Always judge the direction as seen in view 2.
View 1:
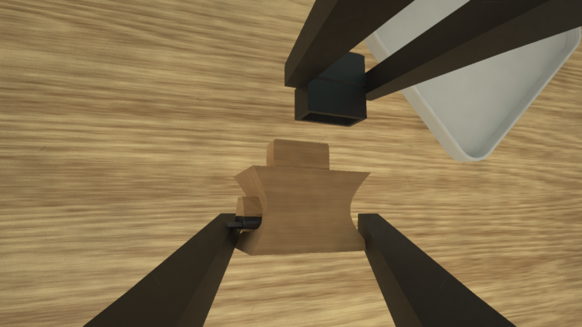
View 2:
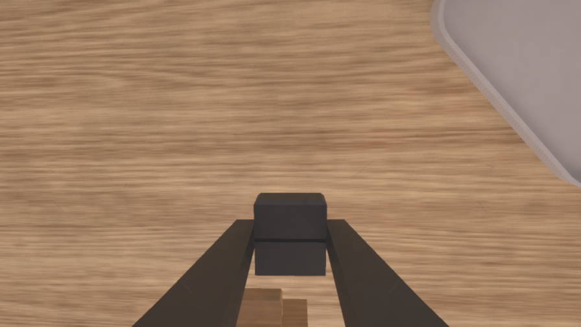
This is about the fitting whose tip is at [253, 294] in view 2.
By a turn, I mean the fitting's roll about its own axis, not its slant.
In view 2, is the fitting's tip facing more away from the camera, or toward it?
toward
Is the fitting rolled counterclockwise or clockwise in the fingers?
counterclockwise
